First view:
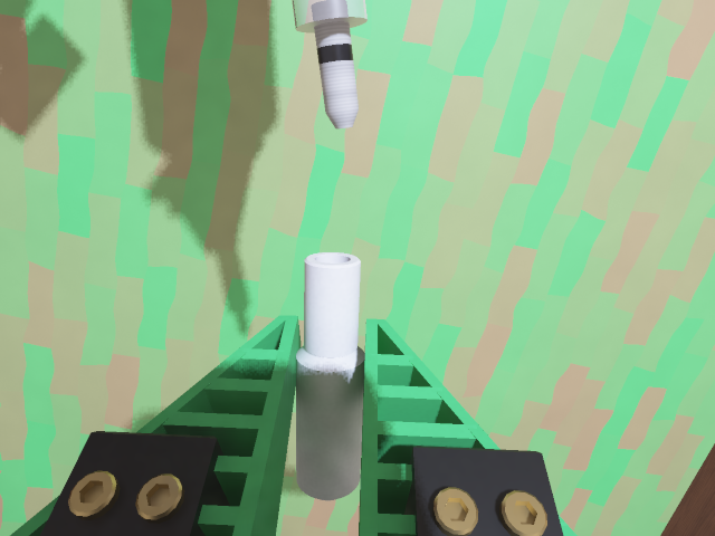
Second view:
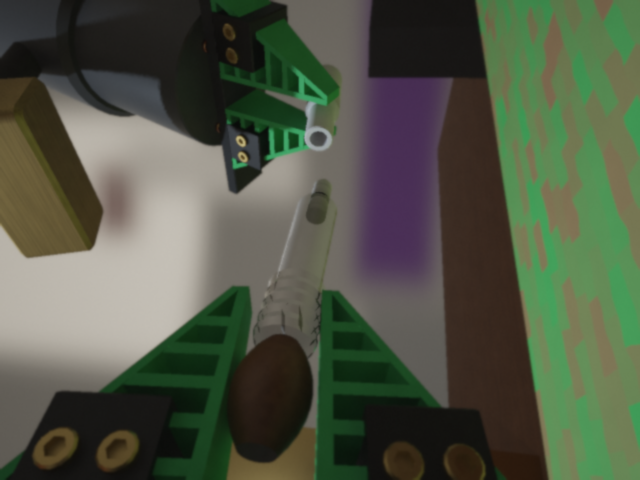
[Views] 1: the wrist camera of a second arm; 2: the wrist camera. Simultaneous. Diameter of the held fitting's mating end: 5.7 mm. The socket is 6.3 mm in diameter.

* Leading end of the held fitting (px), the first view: (344, 127)
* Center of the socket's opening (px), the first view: (332, 258)
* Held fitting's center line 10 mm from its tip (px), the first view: (336, 64)
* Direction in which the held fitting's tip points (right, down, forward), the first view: [0.12, 0.94, 0.33]
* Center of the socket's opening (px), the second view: (318, 139)
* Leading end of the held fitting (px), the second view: (324, 182)
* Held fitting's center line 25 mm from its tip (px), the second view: (312, 229)
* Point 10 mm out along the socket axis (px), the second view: (316, 155)
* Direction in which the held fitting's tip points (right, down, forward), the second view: [0.13, -0.61, 0.78]
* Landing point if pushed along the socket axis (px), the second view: (328, 143)
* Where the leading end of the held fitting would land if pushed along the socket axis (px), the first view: (341, 254)
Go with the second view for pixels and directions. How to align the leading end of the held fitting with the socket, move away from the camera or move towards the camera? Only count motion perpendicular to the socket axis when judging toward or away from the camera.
Towards
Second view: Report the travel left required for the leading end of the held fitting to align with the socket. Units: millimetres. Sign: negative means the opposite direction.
3.5
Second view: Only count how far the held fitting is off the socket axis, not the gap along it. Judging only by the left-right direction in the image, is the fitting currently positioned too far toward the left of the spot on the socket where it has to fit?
No
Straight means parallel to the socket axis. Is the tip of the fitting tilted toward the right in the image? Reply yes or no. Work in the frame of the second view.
yes
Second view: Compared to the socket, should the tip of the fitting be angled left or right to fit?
Left.
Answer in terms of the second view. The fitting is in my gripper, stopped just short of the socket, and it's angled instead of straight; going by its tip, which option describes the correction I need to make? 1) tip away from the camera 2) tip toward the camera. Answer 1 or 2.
2
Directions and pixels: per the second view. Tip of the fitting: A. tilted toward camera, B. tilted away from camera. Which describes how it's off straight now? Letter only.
B
